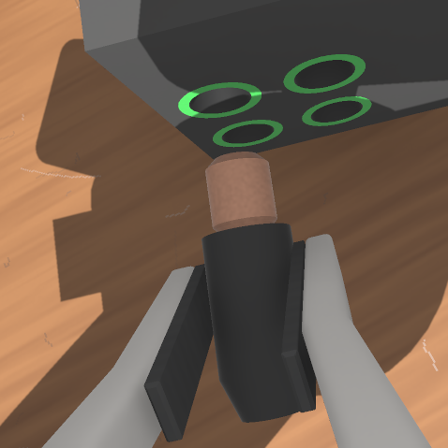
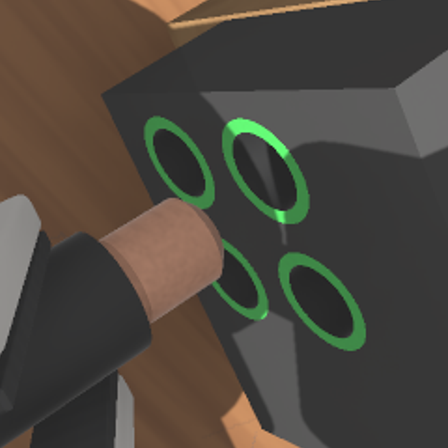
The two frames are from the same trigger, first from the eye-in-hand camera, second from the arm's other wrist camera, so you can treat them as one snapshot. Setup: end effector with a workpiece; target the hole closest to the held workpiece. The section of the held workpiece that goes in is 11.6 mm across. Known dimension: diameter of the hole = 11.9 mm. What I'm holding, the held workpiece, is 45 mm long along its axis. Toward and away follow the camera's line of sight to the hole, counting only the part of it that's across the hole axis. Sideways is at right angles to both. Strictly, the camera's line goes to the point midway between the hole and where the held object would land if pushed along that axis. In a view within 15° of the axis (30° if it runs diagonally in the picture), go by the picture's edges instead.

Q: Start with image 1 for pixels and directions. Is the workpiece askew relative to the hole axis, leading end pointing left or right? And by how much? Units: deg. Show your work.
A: Leading end at (236, 158)
30 mm back along its center line: (259, 324)
If it were straight, that would be at (266, 322)
The difference has a component of 6.6 px left
At about 5.92 px/mm, that's 6.6 / 5.92 = 1.1 mm
Its tail end leans asin(1.1 / 30) = 2° that way, so its leading end points right
So: right, 2°

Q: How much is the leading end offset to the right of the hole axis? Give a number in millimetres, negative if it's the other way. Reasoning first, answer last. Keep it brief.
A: Leading end at (236, 158), hole at (220, 101)
Gap along the axis ≈ 12.5 mm
Pushed straight in, it lands at (224, 97)
Its miss has a component of 4.7 px right
Scale that way ≈ 5.32 px/mm
Offset = 4.7 / 5.32 = 0.9 mm
So: 0.9

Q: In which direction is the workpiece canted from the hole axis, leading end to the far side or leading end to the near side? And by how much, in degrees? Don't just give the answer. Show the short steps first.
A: If it were straight, the workpiece would be seen about 72° from end-on
It's seen about 74° from end-on
Its tail end leans 74 - 72 = 2° to the far side, so its leading end points to the near side
So: near side, 2°

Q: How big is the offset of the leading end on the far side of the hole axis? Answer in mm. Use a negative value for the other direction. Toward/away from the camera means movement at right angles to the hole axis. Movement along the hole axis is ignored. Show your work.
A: Image 1: leading end at (236, 158), hole at (220, 101)
Image 2: leading end at (202, 232), hole at (263, 171)
Let g be the gap along the axis, d the offset away from image 1's camera, and s the offset to the right in image 1
s ≈ 0.9 mm
In image 1 it looks 10.8 mm out along the axis: 0.92 g + 0.4 d = 10.8
In image 2 it looks 1.7 mm across the axis (down is positive): -0.59 d + 0.81 s = 1.7
Solving: g = 12.5 mm, d = -1.6 mm
So: -1.6
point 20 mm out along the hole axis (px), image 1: (238, 200)
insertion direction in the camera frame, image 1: [-0.21, -0.94, 0.27]
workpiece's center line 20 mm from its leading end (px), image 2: (68, 317)
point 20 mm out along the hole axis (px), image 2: (146, 255)
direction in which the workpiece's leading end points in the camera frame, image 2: [0.79, -0.45, 0.42]
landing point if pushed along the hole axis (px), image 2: (273, 180)

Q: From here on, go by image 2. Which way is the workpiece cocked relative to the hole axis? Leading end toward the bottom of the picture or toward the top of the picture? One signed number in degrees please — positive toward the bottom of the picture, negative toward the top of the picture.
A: 3

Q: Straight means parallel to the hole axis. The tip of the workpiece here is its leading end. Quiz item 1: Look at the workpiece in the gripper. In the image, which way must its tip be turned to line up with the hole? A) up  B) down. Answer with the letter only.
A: A
